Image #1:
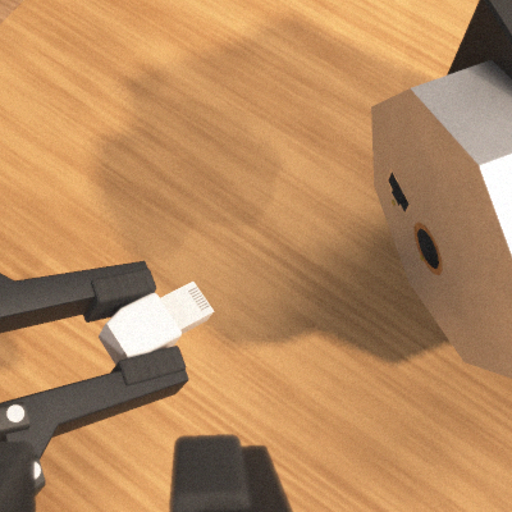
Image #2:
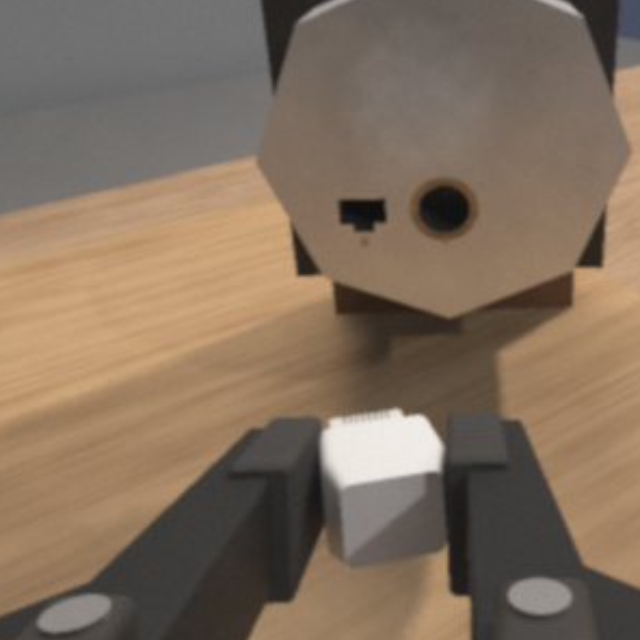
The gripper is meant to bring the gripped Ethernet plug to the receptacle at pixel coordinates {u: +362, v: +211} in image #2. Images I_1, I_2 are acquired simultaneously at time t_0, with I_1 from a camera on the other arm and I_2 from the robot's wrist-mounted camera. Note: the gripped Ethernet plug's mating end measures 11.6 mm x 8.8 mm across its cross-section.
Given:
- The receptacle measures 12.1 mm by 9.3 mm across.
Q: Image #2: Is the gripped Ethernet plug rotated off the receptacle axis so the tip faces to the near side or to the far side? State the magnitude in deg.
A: 26.1° to the far side
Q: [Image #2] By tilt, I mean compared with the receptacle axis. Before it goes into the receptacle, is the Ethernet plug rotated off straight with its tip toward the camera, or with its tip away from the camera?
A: It's rotated with its tip away from the camera.
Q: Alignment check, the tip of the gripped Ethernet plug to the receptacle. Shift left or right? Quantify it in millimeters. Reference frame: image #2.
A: 10.0 mm left
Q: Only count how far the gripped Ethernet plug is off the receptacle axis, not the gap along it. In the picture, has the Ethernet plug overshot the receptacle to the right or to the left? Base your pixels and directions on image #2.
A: It has overshot to the right.
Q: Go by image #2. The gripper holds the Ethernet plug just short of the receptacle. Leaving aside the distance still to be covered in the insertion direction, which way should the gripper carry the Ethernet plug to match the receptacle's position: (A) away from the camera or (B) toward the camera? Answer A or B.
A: B
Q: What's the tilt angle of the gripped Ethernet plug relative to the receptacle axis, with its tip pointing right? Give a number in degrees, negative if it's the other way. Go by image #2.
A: -6.9
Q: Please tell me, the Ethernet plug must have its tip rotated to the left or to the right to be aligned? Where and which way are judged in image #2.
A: To the right.
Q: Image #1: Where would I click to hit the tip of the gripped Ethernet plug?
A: (200, 300)
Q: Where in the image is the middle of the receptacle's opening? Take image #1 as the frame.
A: (398, 192)
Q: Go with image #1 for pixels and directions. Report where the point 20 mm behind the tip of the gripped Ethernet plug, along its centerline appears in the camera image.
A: (150, 327)
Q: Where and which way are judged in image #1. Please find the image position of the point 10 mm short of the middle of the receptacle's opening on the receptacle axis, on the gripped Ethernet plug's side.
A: (370, 202)
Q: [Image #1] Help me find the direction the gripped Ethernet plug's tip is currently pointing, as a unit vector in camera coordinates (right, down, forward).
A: [0.75, -0.32, 0.57]
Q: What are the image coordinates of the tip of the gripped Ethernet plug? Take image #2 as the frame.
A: (366, 433)
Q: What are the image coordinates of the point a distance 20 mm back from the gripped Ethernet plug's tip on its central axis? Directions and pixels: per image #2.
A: (380, 477)
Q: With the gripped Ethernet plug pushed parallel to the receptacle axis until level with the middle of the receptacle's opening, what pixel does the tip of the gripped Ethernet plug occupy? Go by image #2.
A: (396, 242)
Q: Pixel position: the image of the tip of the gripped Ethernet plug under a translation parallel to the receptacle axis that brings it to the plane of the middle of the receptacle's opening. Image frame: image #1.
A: (404, 224)
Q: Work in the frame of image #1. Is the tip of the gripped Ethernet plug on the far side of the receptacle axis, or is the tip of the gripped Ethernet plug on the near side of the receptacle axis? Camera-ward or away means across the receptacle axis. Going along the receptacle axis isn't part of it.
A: far side
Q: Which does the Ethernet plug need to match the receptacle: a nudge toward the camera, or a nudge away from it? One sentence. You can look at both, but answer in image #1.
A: It needs a nudge toward the camera.
